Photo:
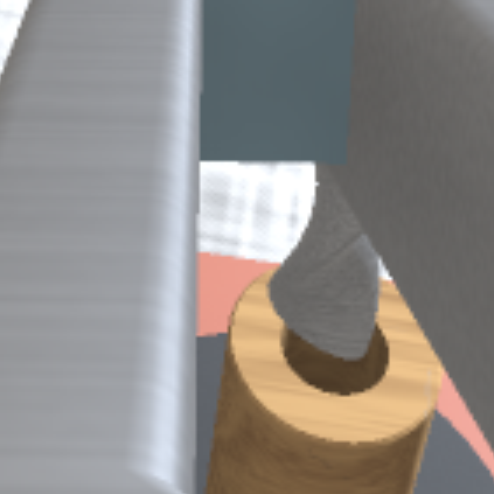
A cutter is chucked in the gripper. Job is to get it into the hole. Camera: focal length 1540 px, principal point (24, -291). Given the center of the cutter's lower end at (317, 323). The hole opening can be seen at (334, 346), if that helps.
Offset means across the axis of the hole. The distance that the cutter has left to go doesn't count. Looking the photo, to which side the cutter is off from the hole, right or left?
Left
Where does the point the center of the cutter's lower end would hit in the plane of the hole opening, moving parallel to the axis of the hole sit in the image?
(308, 367)
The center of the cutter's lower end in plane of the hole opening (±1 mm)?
No
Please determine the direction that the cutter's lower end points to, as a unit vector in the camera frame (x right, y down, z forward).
[-0.02, 0.84, 0.54]
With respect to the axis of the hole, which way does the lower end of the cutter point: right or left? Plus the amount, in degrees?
0°
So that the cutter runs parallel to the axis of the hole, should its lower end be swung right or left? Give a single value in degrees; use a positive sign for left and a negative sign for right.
0
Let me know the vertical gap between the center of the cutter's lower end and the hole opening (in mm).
7.9 mm
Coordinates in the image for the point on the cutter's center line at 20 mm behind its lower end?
(340, 201)
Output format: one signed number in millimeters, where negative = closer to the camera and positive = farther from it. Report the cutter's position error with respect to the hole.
-3.7
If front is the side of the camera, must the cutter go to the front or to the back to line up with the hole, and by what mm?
To the back, 3.7 mm.
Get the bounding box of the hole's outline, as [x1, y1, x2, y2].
[280, 299, 389, 395]
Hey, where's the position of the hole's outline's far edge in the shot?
(342, 302)
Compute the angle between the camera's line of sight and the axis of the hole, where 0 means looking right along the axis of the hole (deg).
37°
